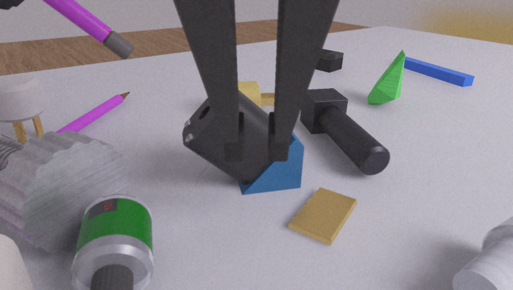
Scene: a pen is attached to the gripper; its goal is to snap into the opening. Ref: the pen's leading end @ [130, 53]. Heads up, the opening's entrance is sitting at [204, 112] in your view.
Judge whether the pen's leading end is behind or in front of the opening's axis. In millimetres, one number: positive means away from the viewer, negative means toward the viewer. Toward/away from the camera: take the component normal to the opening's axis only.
1.2
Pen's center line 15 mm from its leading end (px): [100, 31]
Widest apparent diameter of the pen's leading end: 13 px
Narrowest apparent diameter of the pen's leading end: 1 px
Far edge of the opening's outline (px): [202, 111]
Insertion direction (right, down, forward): [0.71, 0.53, 0.47]
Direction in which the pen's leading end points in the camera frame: [0.71, 0.53, 0.47]
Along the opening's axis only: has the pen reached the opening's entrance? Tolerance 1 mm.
No
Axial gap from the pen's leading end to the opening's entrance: 44.6 mm
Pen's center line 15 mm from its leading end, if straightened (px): [100, 31]
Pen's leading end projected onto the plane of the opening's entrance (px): [205, 110]
